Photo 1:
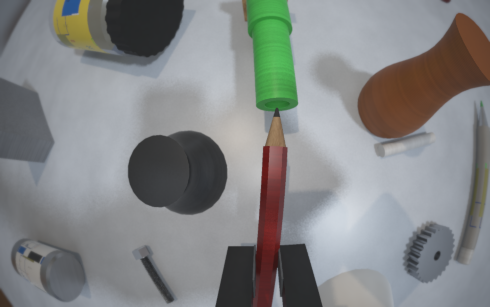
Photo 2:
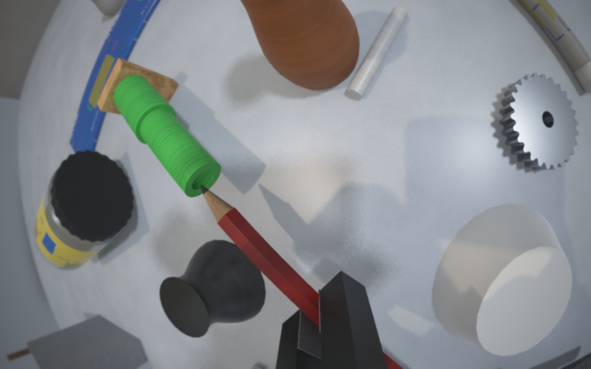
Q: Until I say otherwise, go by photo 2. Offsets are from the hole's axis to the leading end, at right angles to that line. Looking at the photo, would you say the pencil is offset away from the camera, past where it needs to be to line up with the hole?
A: No
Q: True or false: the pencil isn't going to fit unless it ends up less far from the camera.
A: False
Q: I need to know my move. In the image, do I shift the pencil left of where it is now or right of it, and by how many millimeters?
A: Right of it, 2.1 mm
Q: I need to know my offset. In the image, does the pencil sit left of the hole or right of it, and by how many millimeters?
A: Left of it, 2.1 mm
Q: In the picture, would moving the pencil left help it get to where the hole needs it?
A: No
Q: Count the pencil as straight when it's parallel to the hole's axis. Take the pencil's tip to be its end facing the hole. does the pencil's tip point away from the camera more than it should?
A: no
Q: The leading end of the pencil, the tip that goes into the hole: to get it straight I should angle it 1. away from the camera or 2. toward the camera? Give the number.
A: 1
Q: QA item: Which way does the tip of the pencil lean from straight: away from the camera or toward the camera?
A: The tip leans 8° toward the camera.
